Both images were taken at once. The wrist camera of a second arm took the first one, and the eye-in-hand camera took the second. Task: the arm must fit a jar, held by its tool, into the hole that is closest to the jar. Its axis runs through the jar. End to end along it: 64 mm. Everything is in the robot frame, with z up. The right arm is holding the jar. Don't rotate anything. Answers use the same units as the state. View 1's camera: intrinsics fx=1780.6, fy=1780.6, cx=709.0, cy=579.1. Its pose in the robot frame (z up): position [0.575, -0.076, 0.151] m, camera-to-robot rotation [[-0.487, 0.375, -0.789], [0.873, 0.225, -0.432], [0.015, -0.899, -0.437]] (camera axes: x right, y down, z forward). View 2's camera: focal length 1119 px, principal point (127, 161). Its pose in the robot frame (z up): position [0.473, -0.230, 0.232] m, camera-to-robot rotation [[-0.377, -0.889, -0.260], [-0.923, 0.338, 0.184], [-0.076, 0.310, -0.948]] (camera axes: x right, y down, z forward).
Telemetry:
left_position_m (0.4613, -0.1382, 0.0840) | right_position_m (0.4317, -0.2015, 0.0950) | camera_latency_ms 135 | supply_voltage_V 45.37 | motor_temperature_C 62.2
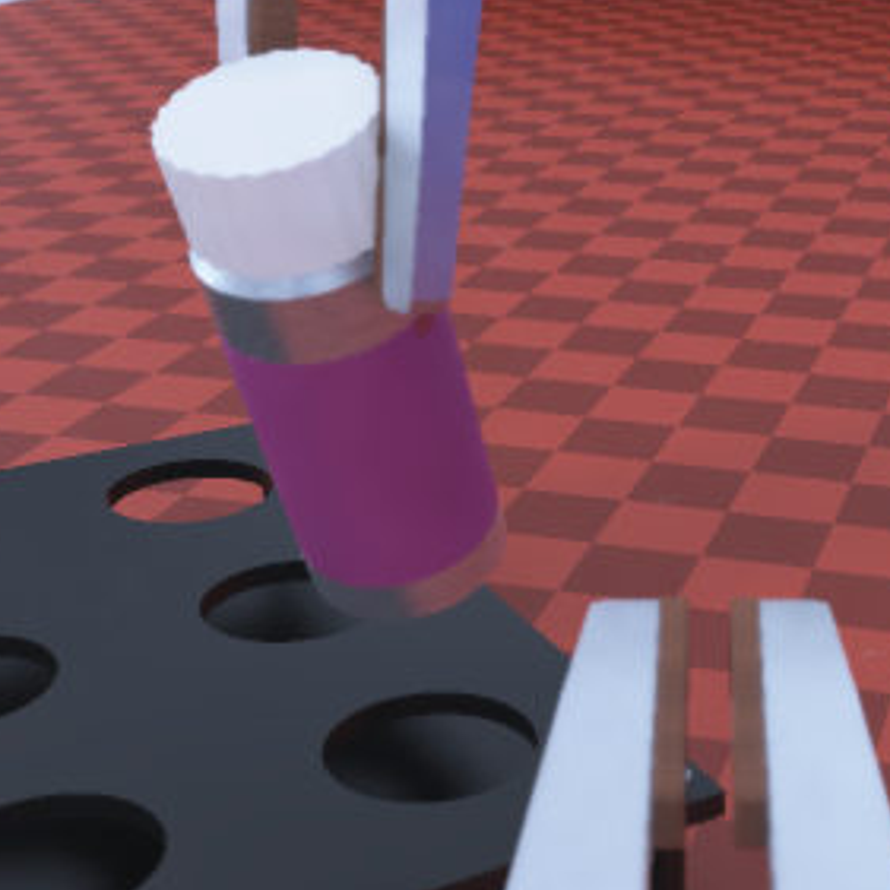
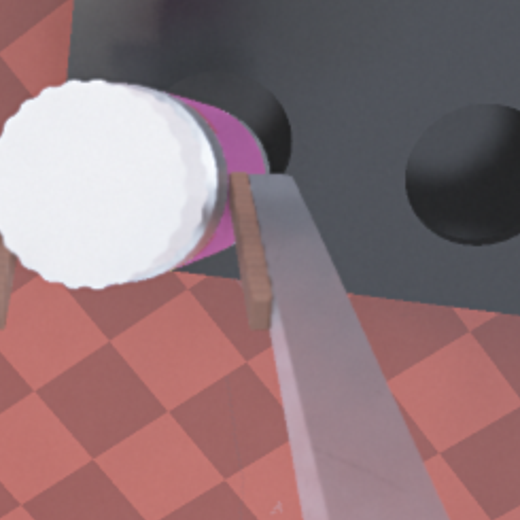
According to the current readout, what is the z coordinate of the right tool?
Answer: 0.0950
